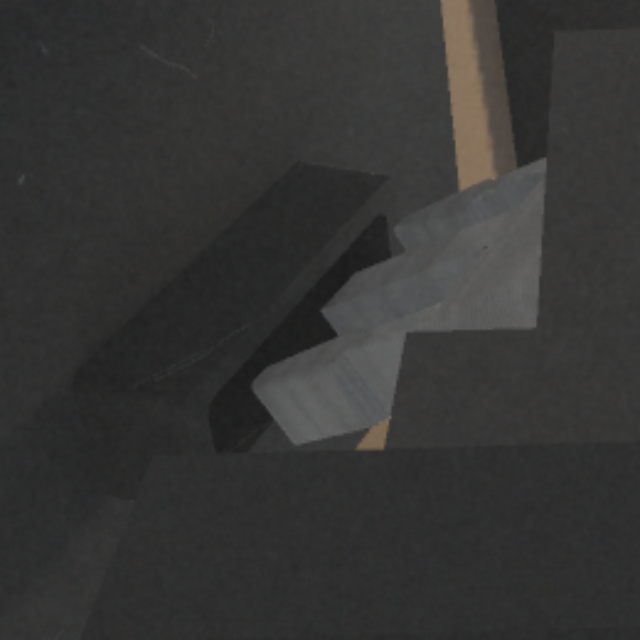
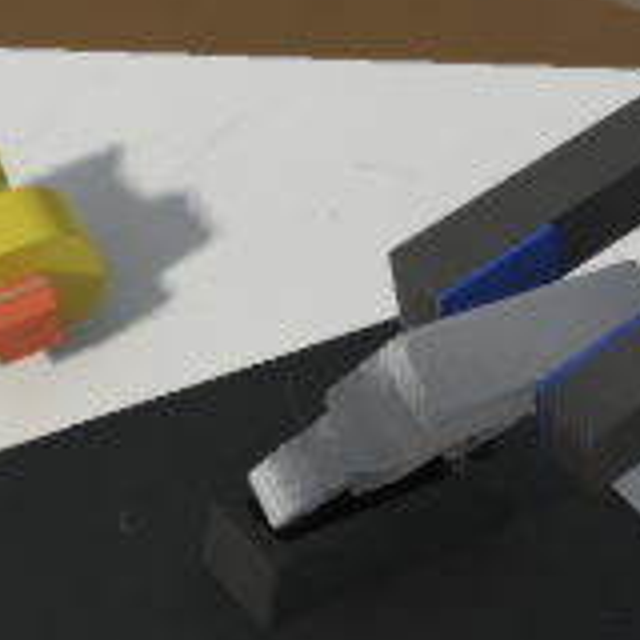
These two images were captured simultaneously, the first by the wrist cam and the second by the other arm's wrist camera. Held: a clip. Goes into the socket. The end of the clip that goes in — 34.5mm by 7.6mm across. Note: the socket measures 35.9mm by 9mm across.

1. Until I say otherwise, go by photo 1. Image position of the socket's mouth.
(310, 333)
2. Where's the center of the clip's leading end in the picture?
(356, 322)
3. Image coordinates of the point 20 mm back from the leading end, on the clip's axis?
(498, 268)
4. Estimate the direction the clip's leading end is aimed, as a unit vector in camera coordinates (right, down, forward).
[-0.78, 0.30, 0.56]
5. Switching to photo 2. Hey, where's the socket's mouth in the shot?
(377, 475)
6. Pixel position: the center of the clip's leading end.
(361, 462)
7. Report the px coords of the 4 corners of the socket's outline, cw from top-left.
(239, 500), (462, 412), (504, 452), (281, 545)
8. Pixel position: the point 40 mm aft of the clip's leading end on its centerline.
(533, 344)
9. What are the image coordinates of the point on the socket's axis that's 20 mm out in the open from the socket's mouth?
(400, 356)
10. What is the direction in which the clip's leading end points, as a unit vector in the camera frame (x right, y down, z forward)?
[-0.57, 0.32, 0.75]
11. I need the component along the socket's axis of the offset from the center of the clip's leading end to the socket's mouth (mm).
3.5 mm
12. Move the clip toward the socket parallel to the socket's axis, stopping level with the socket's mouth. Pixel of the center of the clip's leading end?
(357, 483)
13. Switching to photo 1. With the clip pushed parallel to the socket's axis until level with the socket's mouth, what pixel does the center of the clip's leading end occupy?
(325, 316)
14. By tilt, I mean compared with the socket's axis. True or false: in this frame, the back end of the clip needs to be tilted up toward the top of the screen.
False
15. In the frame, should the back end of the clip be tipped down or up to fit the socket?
down
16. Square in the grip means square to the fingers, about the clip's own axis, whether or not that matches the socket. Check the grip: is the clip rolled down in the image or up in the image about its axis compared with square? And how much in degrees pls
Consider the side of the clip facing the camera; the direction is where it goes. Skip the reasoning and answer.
down, 2°
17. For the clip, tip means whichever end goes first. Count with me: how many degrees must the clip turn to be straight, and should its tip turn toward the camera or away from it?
24 degrees, toward the camera.
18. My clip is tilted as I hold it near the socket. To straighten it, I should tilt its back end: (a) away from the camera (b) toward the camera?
a
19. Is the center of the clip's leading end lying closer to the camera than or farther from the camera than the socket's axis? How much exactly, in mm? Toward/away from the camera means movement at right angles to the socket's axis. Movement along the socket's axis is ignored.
farther, 2.5 mm
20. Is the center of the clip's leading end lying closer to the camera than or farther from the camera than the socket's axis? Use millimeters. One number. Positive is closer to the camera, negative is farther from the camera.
-2.5
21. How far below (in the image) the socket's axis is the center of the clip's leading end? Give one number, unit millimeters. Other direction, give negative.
-1.9
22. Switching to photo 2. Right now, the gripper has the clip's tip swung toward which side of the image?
Left
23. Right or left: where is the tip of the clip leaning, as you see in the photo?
left
